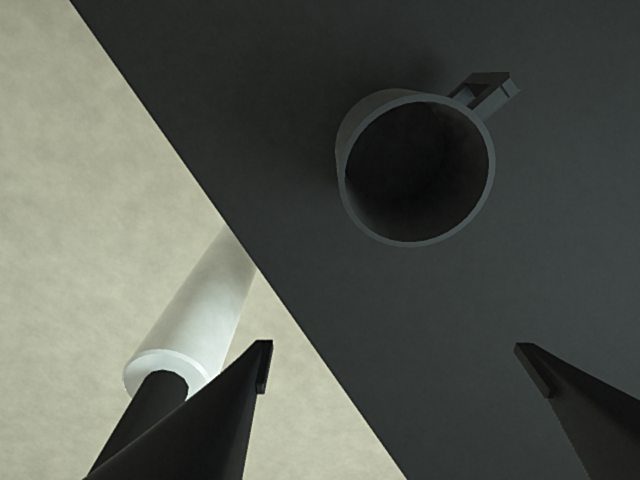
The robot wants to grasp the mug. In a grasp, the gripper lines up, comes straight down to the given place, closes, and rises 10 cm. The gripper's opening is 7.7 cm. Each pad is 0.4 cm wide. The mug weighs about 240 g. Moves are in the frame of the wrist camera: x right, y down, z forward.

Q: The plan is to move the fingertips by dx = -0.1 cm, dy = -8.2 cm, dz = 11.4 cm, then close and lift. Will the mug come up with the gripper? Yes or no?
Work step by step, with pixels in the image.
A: Open fingertips: [295, 163] and [417, 163]
Their height above the table: 5.7 cm
Way in: clear.
The fingers overlap it by 3.1 cm from their tips.
Width at the pads: 0.3 cm
Once gripped, the pads press on it head-on.
Weight: about 240 g
Center of mass: [406, 152], 4.6 cm horizontally from the middle of where it's gripped
The pads can hold that.
Answer: Yes

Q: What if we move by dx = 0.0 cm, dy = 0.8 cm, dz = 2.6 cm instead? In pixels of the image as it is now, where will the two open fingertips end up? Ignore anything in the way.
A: [281, 344] and [478, 346]

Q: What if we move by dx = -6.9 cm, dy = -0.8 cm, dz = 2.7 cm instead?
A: [109, 304] and [302, 306]
